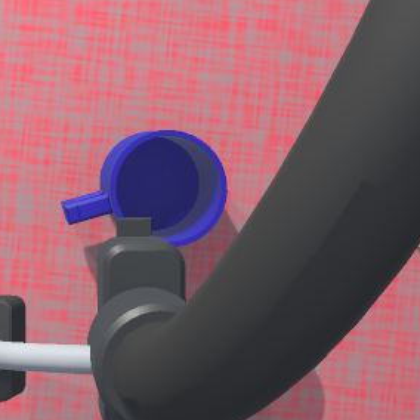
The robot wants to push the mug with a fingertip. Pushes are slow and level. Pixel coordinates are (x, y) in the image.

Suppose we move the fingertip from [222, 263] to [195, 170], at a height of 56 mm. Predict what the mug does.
It slides, and turns counterclockwise by about 50° (seen from above).
